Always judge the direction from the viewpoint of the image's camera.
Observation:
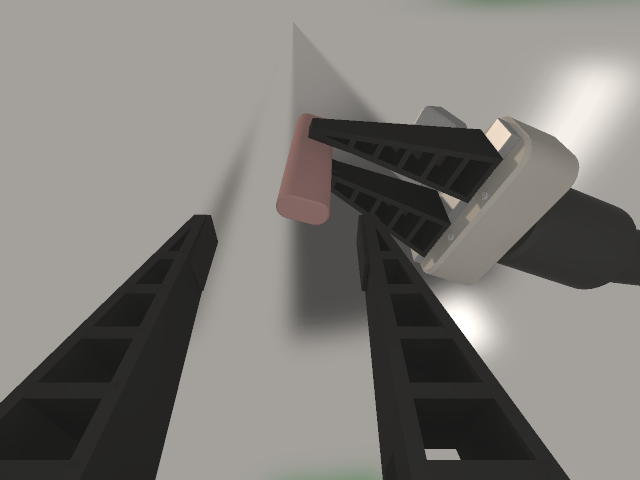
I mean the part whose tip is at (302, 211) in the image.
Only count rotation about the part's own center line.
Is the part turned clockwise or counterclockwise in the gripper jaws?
counterclockwise

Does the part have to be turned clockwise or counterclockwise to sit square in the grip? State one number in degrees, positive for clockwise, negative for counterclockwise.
6
